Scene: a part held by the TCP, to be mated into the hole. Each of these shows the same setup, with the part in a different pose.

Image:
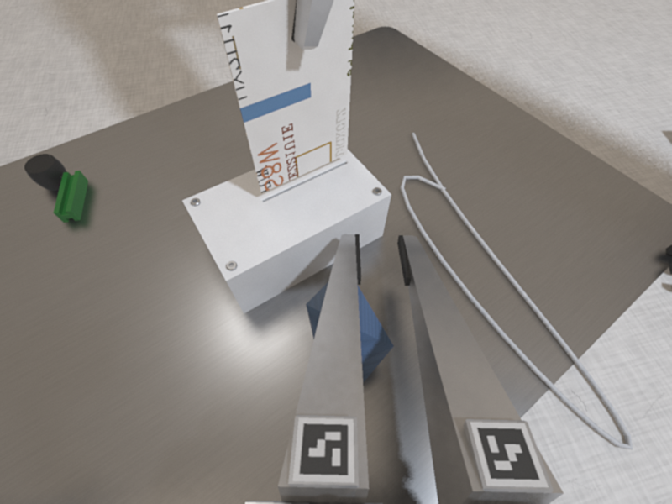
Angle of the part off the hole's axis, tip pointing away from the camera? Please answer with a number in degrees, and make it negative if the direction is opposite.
0

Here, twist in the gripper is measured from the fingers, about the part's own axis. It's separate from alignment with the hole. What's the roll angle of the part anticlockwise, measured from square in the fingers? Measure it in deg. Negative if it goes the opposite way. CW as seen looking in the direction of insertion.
0

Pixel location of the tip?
[305, 172]

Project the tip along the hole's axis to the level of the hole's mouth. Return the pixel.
[306, 180]

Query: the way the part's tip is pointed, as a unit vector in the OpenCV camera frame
[-0.02, 0.55, 0.84]

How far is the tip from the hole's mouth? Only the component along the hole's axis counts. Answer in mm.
6.0 mm

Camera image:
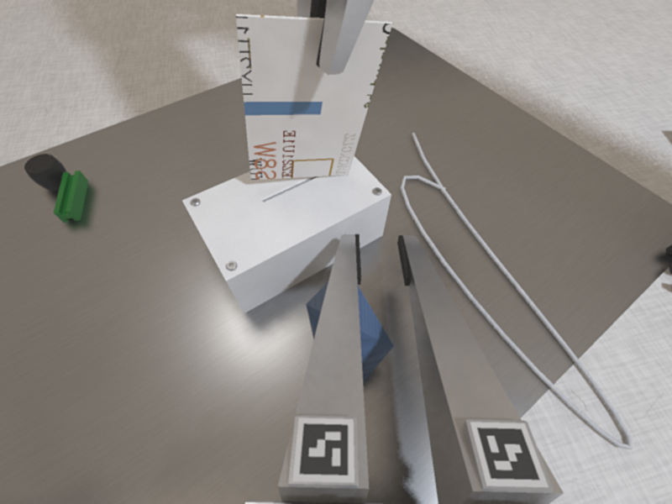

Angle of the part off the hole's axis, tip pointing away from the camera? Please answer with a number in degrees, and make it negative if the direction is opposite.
6

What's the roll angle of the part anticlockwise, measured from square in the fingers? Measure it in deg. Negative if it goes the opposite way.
-22

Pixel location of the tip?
[301, 176]

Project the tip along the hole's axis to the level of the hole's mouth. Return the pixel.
[301, 181]

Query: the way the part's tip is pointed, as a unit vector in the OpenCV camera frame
[-0.16, 0.46, 0.87]

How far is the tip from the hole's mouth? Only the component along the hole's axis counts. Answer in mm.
3.4 mm

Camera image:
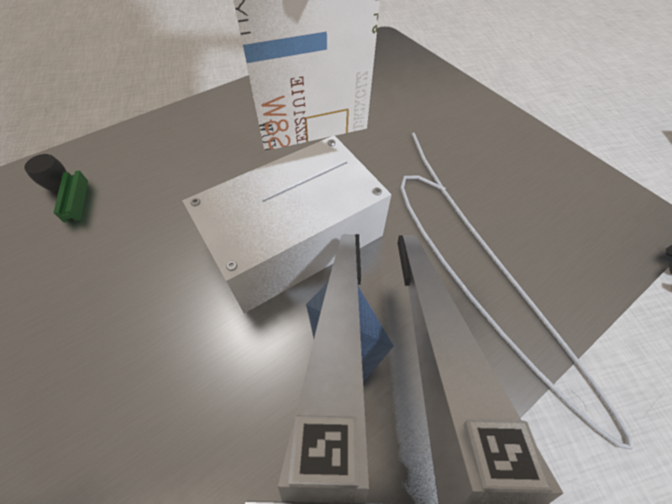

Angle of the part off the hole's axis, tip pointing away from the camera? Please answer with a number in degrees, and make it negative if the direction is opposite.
0

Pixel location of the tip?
[316, 139]

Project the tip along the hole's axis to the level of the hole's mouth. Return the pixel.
[318, 175]

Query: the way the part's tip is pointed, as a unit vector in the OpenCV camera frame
[-0.02, 0.55, 0.84]

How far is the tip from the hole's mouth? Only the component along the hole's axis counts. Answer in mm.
25.8 mm

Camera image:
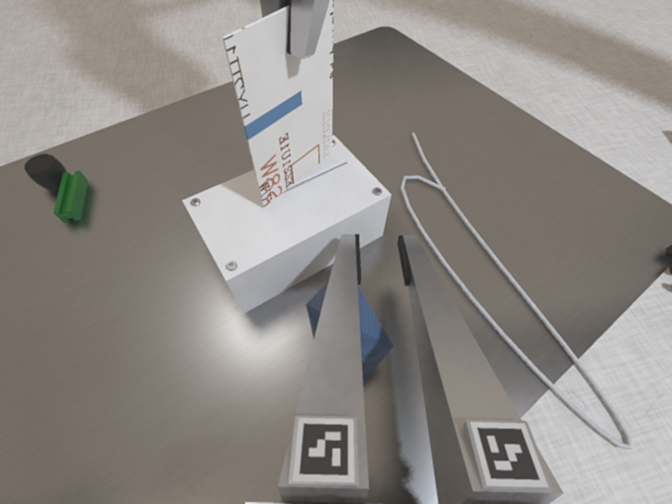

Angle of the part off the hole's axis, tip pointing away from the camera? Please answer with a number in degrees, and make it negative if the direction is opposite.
0

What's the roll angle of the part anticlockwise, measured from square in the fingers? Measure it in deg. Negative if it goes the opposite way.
-4

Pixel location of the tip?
[299, 178]

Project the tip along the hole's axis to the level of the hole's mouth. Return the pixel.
[299, 180]

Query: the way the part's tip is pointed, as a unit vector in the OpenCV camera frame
[-0.02, 0.55, 0.83]

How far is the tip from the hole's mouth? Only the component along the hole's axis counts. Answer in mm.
1.4 mm

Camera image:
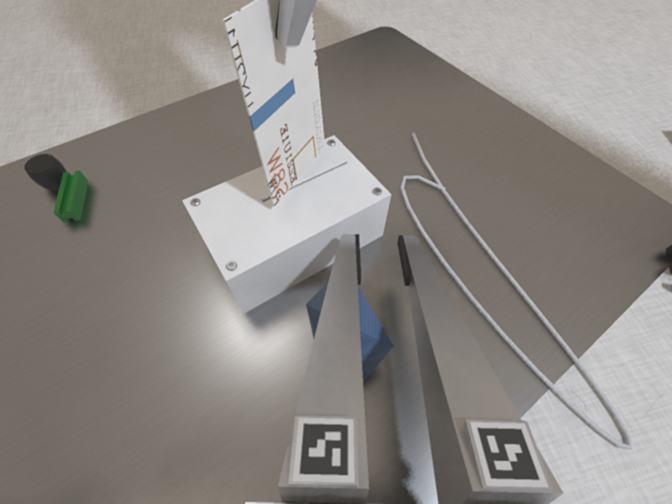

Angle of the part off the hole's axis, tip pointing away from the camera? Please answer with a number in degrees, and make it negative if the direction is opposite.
-6

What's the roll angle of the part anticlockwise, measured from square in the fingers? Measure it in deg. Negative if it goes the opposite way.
29

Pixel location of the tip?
[301, 174]

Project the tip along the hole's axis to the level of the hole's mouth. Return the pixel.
[301, 178]

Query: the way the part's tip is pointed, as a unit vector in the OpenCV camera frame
[0.05, 0.62, 0.78]

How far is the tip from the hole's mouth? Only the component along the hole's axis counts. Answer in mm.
3.7 mm
